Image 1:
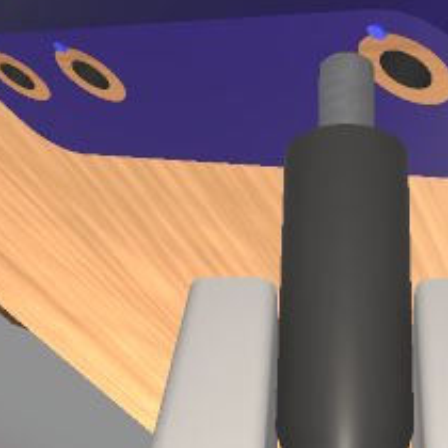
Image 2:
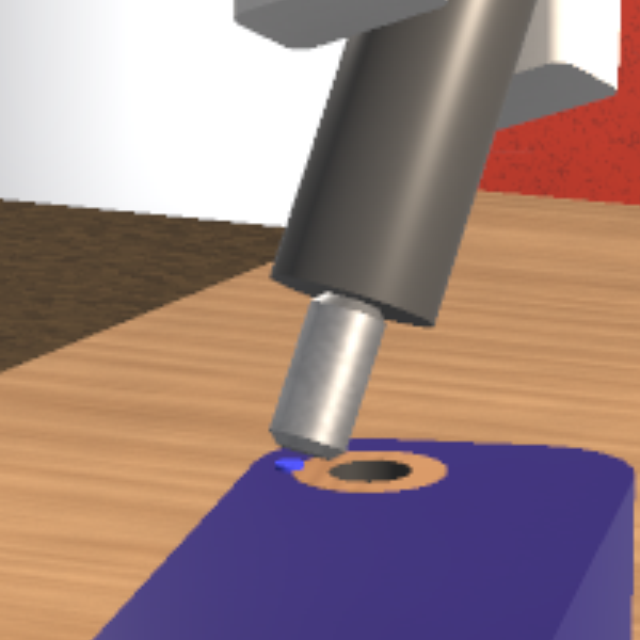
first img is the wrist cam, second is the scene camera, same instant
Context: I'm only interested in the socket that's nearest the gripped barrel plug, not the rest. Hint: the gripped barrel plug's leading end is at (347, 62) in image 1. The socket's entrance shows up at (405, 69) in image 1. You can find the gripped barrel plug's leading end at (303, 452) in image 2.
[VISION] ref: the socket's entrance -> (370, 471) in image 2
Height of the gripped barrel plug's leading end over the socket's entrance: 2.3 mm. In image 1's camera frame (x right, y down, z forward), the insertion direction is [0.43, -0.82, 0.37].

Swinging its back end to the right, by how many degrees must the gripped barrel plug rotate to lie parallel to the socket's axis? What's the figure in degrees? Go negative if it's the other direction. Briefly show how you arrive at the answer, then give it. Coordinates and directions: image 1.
Tip at (347, 62)
30 mm back along its center line: (345, 342)
If it were straight, that would be at (202, 313)
The difference has a component of 137.9 px to the right
At about 11.17 px/mm, that's 137.9 / 11.17 = 12.3 mm
Its back end leans asin(12.3 / 30) = 24° that way, so its tip points to the left
Final answer: -24
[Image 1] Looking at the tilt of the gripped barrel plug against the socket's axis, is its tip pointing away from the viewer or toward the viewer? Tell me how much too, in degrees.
Away, 8°
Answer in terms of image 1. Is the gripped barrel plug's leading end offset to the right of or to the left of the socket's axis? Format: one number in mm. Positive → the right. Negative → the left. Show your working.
Tip at (347, 62), socket at (405, 69)
Gap along the axis ≈ 2.3 mm
Pushed straight in, it lands at (357, 44)
Its miss has a component of 54.7 px to the left
Scale that way ≈ 9.89 px/mm
Offset = 54.7 / 9.89 = 5.5 mm
Final answer: -5.5
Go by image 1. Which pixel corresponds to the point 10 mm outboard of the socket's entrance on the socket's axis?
(363, 147)
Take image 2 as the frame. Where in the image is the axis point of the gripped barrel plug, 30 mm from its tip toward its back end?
(433, 47)
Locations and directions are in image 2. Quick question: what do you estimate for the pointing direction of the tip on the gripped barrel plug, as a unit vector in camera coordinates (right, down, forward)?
[-0.27, 0.94, -0.20]
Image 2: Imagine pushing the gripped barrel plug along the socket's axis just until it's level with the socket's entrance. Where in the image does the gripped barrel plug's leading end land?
(303, 485)
